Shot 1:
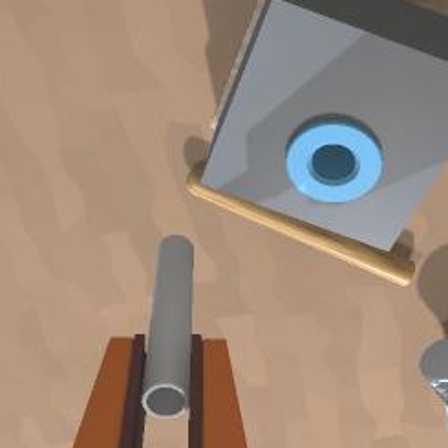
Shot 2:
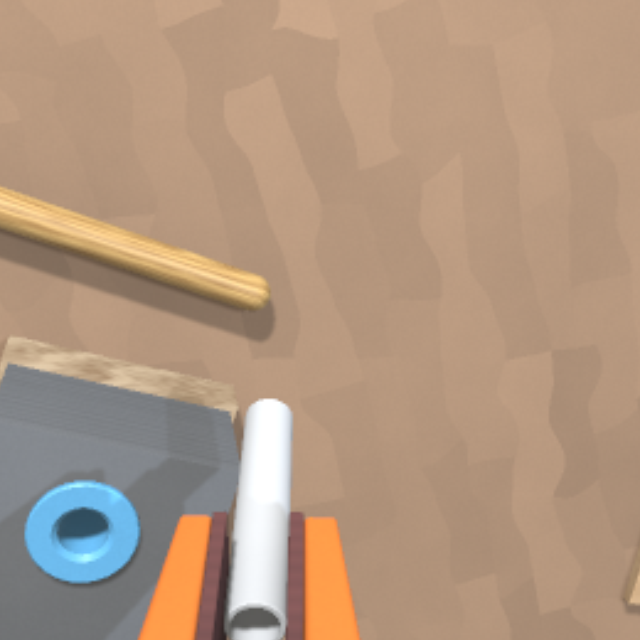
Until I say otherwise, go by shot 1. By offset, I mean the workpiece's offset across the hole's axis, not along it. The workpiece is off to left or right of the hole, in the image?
Left

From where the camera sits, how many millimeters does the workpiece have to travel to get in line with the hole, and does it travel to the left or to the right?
33.1 mm, to the right

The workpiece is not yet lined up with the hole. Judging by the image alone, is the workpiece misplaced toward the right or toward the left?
Toward the left

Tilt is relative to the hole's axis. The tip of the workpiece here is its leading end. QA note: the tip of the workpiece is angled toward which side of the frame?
Left

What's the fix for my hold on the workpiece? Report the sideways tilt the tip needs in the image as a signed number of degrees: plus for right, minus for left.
8°

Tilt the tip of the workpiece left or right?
Right

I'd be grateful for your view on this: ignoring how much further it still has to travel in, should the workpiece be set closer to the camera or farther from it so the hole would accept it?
closer

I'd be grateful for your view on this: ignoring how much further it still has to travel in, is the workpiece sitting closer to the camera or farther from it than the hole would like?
farther

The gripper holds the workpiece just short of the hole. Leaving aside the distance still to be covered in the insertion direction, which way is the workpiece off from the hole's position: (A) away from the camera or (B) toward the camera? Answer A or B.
A

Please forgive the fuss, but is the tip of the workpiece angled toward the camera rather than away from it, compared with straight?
No

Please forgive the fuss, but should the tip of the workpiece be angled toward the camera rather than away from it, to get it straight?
Yes

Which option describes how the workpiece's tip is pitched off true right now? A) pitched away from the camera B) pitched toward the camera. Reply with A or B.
A
